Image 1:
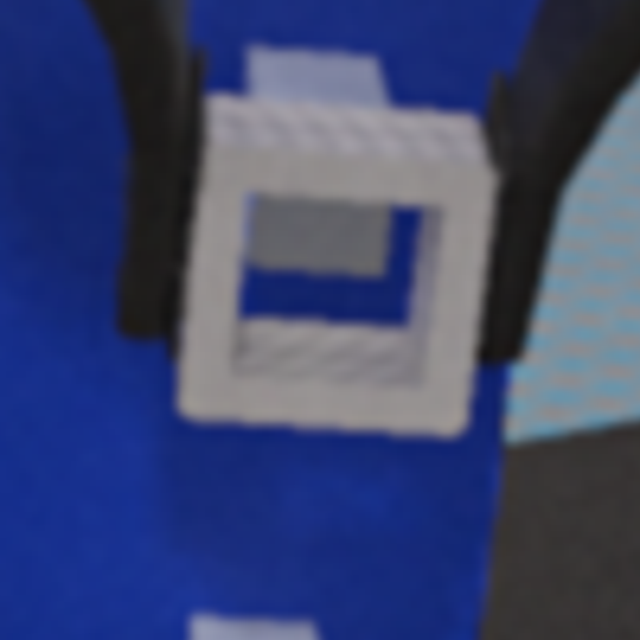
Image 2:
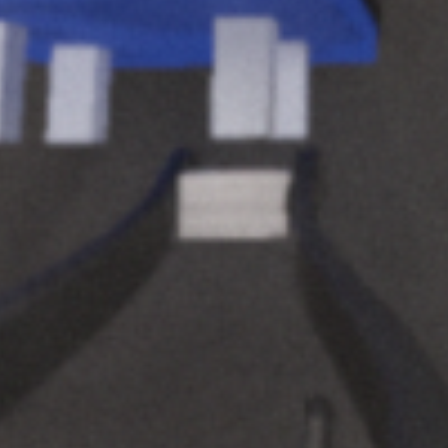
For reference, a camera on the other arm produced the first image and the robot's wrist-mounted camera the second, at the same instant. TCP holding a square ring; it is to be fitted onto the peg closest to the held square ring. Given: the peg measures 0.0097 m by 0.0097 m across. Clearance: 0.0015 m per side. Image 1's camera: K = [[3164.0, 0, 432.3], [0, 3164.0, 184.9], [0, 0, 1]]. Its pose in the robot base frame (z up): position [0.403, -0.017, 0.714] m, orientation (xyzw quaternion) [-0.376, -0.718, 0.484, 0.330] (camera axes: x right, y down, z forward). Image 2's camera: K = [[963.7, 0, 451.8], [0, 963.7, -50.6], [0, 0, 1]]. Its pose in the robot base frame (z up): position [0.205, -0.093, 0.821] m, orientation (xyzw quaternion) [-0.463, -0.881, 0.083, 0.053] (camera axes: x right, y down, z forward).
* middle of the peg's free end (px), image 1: (321, 205)
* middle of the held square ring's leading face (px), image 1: (326, 236)
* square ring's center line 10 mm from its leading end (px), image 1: (336, 289)
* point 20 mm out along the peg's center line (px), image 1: (339, 310)
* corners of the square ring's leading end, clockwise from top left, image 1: (200, 93), (479, 115), (448, 374), (176, 356)
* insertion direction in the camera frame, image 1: [-0.09, -0.32, 0.94]
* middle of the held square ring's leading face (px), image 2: (244, 171)
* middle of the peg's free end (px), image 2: (245, 135)
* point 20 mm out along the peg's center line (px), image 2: (242, 250)
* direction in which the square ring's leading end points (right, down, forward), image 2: [-0.02, -0.98, 0.19]
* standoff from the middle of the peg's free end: 6.4 mm
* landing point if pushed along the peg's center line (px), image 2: (245, 135)
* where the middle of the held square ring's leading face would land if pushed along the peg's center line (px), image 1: (321, 205)
